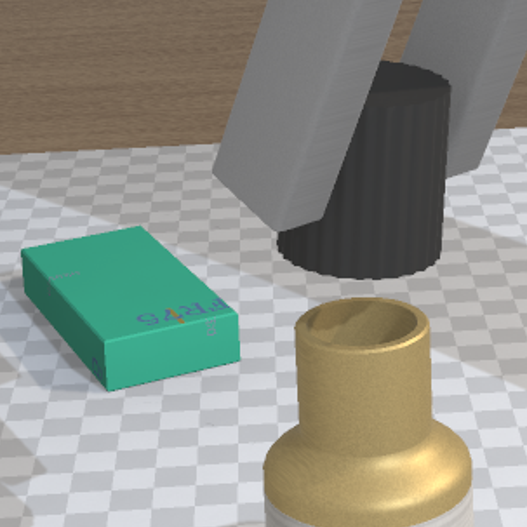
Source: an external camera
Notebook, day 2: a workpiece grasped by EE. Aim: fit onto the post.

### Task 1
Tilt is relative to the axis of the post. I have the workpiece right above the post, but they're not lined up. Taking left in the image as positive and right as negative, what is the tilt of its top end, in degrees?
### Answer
-5°
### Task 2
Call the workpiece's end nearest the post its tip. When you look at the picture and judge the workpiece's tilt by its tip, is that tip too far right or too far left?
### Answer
The tip is too far left.
